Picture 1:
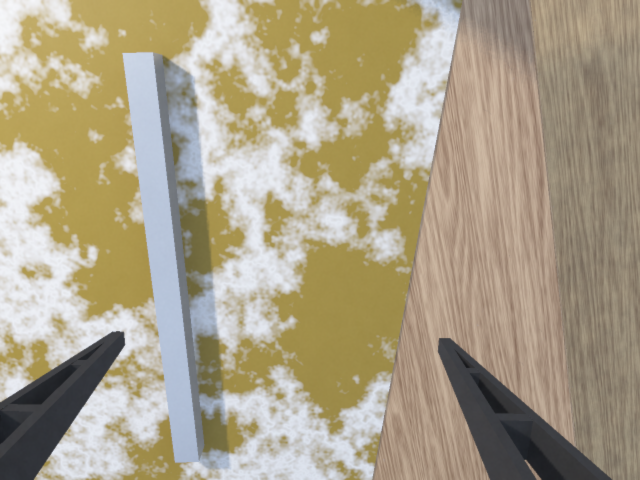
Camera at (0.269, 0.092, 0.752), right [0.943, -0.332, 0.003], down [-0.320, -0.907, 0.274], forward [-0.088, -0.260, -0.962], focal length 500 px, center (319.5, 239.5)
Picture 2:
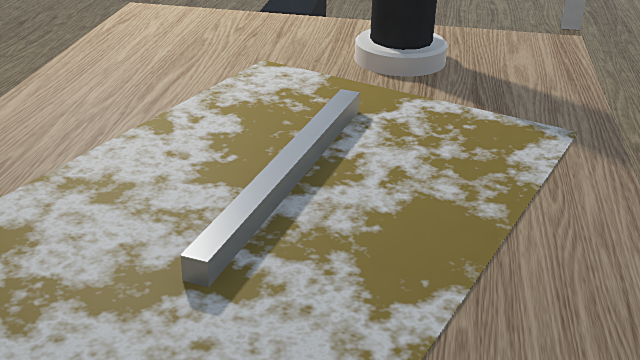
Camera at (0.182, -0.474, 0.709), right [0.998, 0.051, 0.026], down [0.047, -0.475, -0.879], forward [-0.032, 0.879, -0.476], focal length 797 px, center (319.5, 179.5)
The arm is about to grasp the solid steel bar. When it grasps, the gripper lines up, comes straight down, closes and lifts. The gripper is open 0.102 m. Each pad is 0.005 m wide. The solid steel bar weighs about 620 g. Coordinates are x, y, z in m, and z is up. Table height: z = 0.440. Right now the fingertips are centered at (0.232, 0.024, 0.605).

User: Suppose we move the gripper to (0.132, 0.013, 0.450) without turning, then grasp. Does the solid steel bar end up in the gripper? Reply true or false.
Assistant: true
